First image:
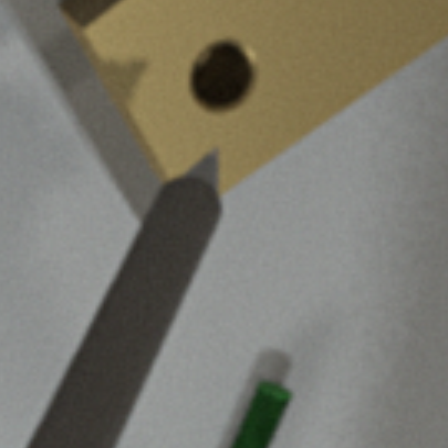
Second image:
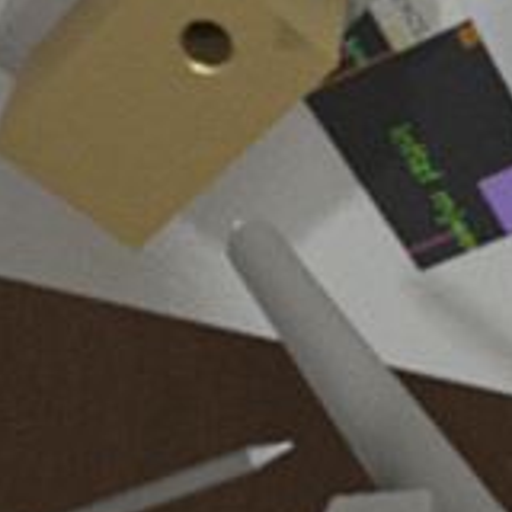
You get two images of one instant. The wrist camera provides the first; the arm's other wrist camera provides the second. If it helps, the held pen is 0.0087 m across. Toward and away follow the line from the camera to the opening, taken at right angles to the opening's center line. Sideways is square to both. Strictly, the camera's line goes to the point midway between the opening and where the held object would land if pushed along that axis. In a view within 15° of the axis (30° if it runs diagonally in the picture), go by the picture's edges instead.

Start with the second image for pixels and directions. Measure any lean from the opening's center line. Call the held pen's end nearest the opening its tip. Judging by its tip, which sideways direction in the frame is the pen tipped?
Left
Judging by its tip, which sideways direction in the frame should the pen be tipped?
Right
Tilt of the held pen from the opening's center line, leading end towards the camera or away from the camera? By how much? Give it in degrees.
away, 26°
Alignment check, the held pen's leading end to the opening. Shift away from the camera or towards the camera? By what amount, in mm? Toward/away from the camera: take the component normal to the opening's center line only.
away, 6.6 mm
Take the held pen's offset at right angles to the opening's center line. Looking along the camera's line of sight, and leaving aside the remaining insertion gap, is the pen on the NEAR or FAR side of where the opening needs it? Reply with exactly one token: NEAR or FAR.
NEAR
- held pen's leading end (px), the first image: (216, 150)
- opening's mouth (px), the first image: (223, 76)
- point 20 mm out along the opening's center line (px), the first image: (251, 96)
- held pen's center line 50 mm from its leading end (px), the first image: (113, 361)
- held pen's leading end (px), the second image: (236, 223)
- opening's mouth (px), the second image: (206, 46)
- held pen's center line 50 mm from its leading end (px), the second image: (306, 319)
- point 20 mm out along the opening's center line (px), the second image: (190, 102)
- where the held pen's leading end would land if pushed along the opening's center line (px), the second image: (276, 36)
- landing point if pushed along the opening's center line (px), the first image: (140, 79)
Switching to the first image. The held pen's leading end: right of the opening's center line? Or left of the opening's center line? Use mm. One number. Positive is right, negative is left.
-13.7
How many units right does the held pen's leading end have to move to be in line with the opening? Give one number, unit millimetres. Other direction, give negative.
13.7
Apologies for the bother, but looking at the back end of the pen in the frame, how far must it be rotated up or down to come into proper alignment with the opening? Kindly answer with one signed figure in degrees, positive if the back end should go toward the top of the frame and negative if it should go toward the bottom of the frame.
+17°
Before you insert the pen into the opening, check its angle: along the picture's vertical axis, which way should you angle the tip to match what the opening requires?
Down
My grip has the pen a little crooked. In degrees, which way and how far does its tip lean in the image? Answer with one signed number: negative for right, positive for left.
-22°
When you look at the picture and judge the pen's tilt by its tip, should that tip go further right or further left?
The tip should go further left.
